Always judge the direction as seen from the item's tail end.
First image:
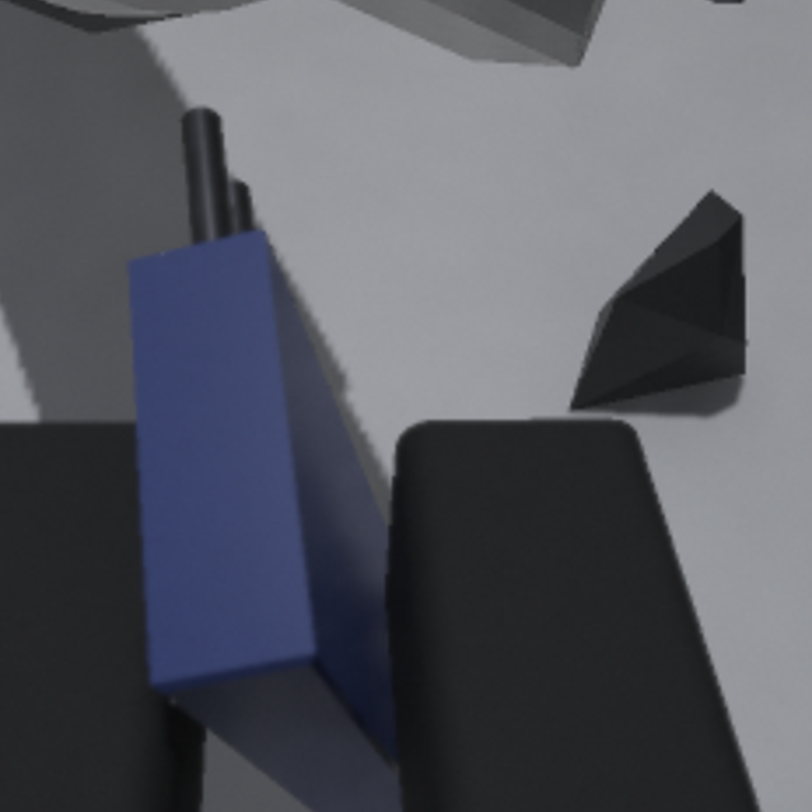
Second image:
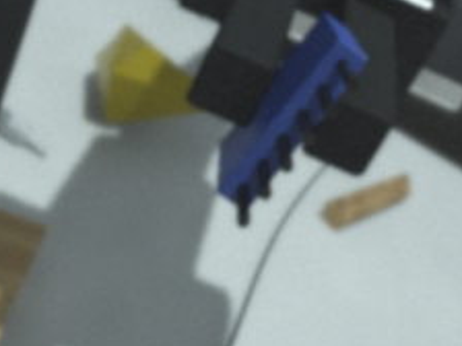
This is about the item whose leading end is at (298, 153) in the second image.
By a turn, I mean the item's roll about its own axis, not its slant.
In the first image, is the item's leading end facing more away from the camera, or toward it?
Away

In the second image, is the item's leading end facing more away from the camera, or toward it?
Toward

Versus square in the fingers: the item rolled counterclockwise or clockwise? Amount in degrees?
Counterclockwise, 13°

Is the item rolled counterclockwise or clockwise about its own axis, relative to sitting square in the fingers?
Counterclockwise
